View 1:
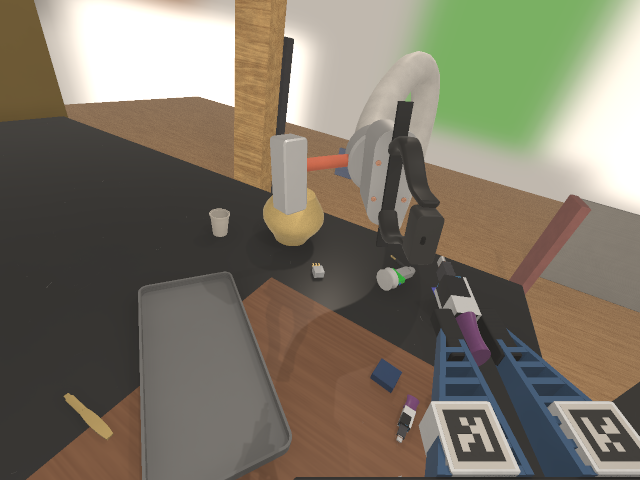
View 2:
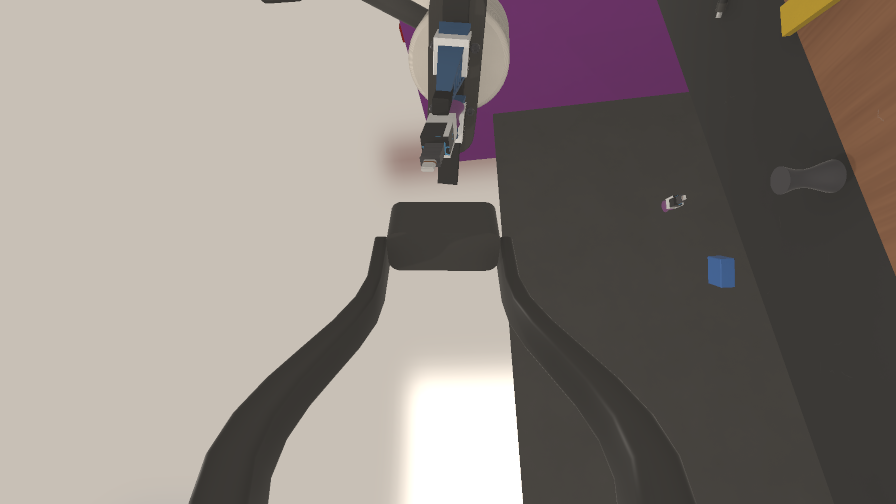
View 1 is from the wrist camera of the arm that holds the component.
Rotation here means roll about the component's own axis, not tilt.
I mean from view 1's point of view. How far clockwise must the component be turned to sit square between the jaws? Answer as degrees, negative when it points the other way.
-7

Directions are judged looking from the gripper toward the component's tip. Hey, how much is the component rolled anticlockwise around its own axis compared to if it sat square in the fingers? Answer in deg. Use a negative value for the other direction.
-7

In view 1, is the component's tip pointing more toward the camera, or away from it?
Away
